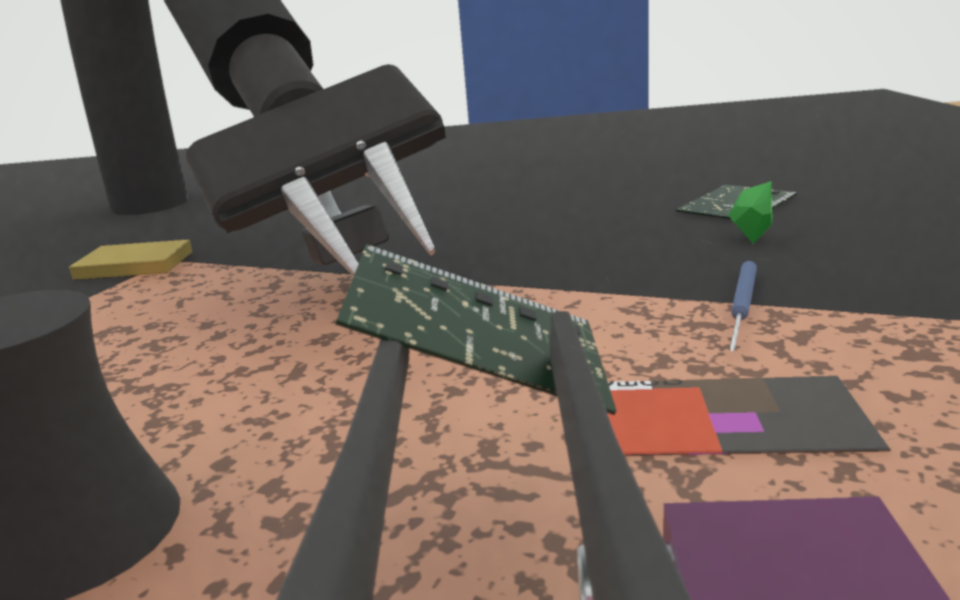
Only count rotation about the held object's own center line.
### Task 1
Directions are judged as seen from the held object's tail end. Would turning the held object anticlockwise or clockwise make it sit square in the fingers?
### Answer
Anticlockwise
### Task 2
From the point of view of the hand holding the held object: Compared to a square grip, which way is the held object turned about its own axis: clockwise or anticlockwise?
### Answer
Clockwise
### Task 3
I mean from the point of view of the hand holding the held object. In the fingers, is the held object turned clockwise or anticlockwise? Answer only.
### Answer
Clockwise
